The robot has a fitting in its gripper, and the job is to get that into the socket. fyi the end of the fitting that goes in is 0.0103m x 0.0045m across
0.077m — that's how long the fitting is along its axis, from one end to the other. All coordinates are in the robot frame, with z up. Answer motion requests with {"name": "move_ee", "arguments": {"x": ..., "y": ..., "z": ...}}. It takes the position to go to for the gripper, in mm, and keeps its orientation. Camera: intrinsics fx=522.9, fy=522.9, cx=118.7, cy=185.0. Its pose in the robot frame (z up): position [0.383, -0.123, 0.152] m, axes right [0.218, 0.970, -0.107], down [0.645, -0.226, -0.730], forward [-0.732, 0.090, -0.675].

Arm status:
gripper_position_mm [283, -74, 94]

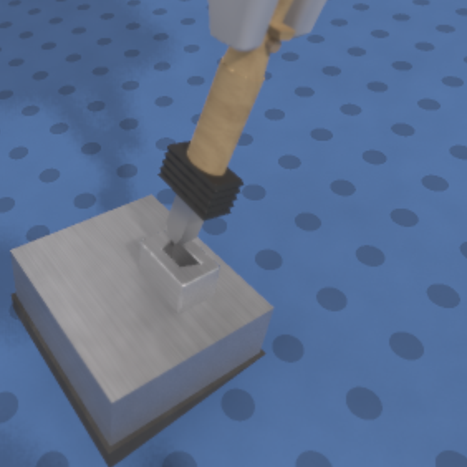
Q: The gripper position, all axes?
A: [283, -74, 94]

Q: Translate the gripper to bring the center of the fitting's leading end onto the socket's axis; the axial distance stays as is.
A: {"name": "move_ee", "arguments": {"x": 288, "y": -74, "z": 94}}
